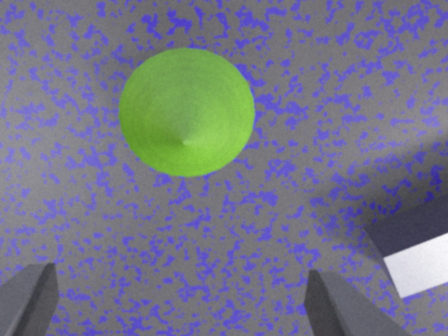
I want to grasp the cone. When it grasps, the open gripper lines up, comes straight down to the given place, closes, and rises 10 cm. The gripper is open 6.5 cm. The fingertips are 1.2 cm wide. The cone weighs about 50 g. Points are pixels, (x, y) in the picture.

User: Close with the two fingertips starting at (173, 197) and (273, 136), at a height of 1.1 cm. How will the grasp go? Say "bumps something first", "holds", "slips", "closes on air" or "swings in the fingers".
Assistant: closes on air
